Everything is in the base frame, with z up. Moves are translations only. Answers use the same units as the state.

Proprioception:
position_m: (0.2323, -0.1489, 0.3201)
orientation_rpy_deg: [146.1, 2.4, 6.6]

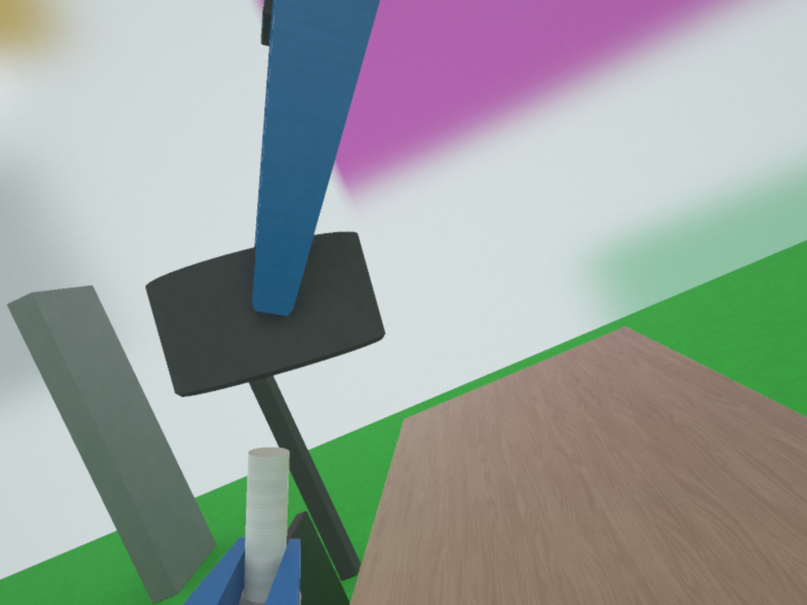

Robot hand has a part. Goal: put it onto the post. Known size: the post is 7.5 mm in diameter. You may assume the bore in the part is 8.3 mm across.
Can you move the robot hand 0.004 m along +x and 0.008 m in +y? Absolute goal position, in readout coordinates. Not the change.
(0.2363, -0.1409, 0.3201)
